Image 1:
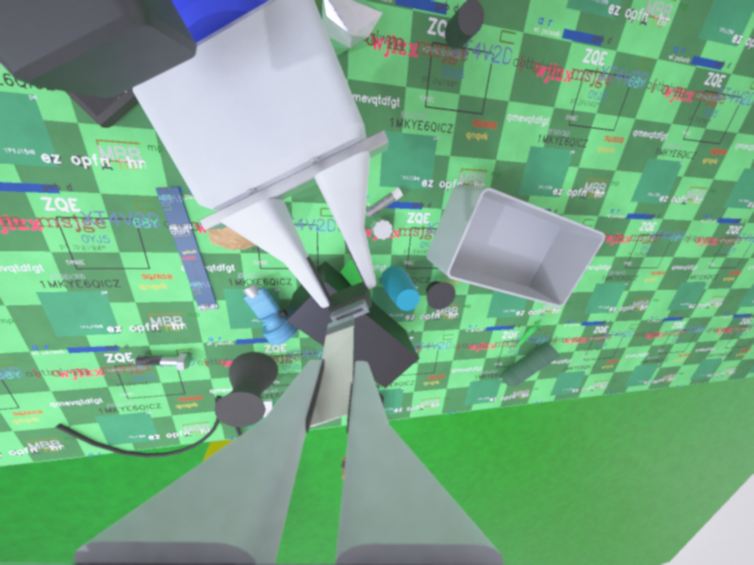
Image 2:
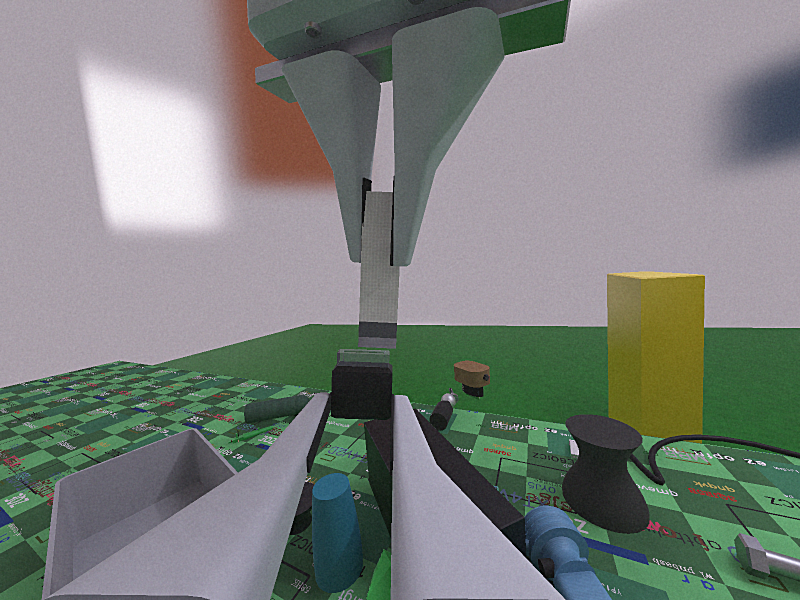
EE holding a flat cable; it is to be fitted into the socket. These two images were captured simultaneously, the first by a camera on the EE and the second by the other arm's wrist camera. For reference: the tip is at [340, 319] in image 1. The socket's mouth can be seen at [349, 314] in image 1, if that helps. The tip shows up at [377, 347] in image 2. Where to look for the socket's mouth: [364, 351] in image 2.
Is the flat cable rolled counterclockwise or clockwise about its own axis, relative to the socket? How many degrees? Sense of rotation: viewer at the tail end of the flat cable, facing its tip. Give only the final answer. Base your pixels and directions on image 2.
clockwise, 2°
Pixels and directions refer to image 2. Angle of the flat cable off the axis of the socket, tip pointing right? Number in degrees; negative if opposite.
0
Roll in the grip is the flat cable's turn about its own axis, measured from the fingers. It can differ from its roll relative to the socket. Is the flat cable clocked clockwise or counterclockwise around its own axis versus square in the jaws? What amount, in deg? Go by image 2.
counterclockwise, 25°
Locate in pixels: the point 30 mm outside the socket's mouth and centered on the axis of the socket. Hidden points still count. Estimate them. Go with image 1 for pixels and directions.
[347, 352]
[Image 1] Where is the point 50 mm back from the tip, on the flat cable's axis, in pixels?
[333, 398]
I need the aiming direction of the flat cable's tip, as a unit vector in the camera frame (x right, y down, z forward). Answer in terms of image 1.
[-0.07, -0.43, 0.90]
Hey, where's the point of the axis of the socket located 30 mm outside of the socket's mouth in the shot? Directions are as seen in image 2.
[366, 274]
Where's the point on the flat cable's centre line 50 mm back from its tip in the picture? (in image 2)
[382, 215]
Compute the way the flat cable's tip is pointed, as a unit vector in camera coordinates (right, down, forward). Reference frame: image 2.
[-0.05, 0.99, 0.09]
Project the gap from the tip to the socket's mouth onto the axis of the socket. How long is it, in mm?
1.9 mm
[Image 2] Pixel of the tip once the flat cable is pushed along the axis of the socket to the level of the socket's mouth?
[376, 352]
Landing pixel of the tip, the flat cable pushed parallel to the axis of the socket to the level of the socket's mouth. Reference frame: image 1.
[341, 317]
